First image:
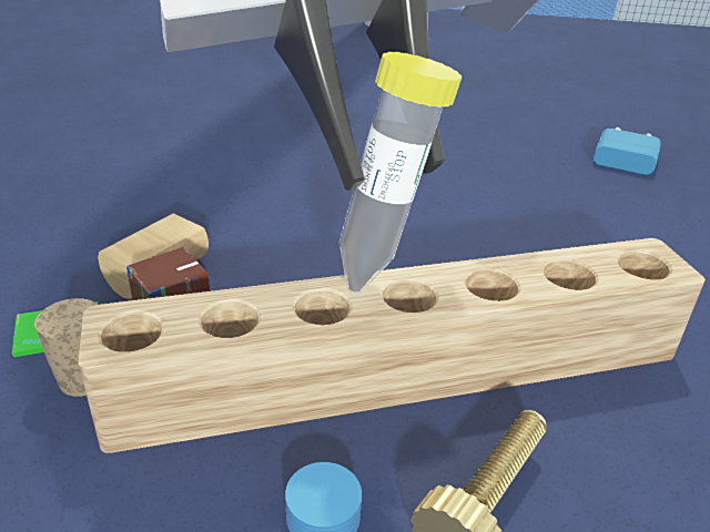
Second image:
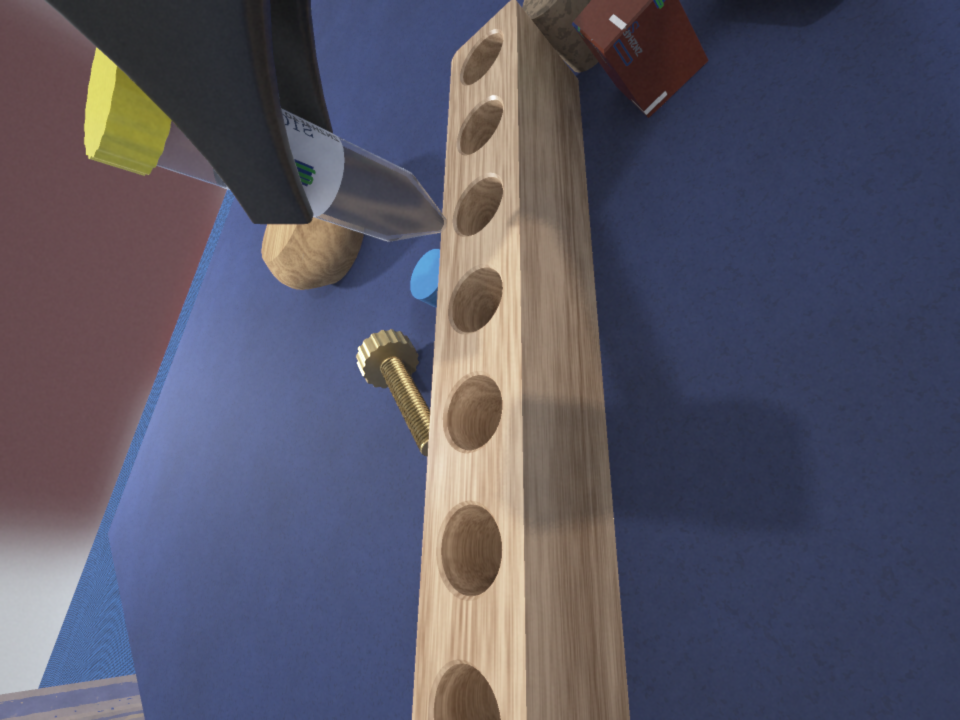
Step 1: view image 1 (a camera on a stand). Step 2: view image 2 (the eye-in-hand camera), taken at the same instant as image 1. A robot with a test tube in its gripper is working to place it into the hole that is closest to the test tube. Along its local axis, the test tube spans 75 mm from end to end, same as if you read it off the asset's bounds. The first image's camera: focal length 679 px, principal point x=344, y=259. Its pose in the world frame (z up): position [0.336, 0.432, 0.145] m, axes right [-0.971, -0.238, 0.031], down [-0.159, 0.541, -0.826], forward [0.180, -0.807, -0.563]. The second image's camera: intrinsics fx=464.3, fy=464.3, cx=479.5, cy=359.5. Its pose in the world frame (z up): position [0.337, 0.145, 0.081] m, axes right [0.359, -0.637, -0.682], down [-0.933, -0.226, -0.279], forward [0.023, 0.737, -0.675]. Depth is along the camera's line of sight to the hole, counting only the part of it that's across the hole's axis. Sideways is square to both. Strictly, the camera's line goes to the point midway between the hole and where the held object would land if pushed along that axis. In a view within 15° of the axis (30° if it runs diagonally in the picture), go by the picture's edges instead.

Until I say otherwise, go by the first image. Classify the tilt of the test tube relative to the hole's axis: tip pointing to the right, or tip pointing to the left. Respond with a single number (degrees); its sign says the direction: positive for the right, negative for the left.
-12

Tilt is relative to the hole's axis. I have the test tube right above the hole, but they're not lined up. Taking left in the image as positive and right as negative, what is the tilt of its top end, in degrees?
-12°

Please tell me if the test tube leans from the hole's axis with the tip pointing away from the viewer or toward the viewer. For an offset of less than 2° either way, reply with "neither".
Toward

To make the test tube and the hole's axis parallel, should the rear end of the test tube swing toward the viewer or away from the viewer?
Toward

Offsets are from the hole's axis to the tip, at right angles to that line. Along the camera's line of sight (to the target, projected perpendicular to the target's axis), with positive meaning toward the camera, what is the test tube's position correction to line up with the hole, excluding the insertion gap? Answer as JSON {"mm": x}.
{"mm": -3}
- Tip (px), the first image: x=354, y=290
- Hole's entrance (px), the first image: x=322, y=305
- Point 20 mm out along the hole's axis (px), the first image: x=323, y=256
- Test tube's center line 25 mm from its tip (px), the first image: x=374, y=224
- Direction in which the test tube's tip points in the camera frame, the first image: [-0.24, 0.84, 0.48]
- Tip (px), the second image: x=441, y=224
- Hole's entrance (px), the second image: x=476, y=204
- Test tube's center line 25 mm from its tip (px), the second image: x=366, y=194
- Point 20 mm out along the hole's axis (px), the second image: x=424, y=166
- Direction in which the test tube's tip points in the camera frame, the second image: [0.65, 0.07, 0.76]
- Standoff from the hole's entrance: 9 mm
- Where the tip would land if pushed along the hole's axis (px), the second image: x=463, y=238
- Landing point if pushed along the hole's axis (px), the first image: x=353, y=311
